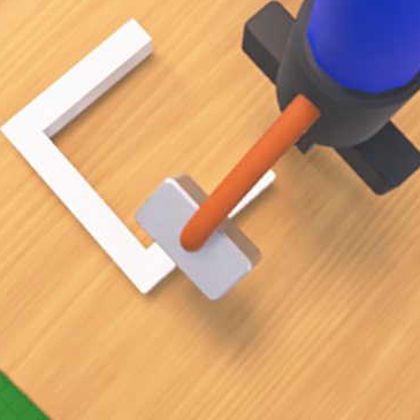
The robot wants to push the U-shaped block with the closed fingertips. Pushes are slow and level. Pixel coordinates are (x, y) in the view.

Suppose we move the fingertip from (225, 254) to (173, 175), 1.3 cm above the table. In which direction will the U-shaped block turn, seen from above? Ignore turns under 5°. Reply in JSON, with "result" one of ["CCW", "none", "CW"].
{"result": "CCW"}
